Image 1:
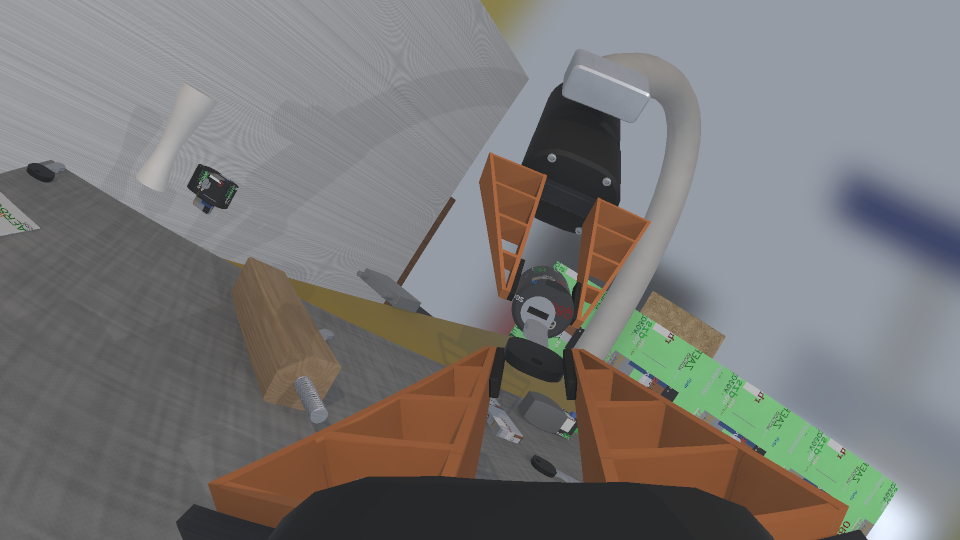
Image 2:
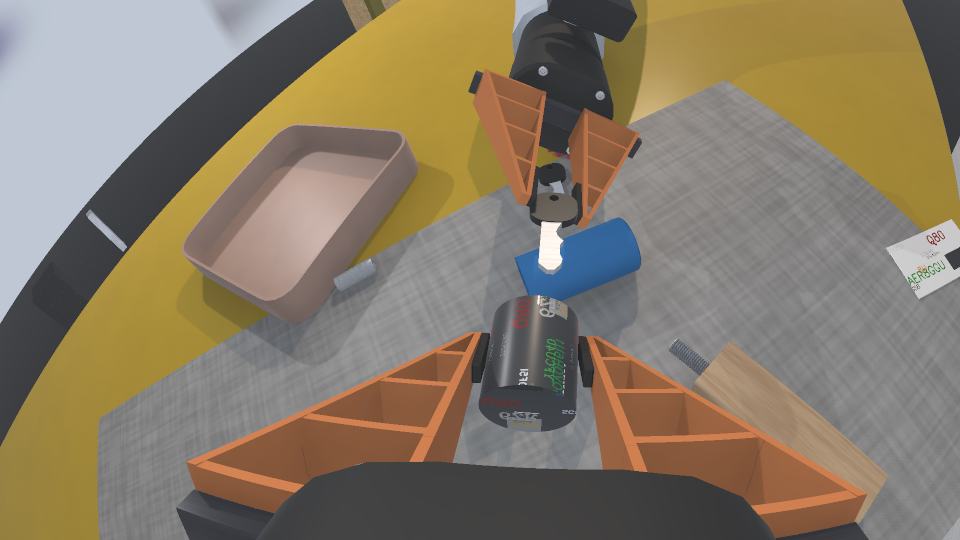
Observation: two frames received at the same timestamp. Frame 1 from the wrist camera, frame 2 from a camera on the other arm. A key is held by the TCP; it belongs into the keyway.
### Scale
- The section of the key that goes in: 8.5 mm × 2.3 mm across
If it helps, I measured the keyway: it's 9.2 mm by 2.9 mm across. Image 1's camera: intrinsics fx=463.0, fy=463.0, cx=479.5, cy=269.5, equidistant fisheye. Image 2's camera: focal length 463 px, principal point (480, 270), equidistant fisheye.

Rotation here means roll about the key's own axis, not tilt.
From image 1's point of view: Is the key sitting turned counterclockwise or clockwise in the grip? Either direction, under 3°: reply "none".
Clockwise
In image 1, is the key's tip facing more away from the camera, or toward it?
Away
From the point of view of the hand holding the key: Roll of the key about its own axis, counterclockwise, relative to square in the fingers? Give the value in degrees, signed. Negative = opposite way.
-22
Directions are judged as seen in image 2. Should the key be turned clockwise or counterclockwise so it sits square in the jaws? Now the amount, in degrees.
22° clockwise
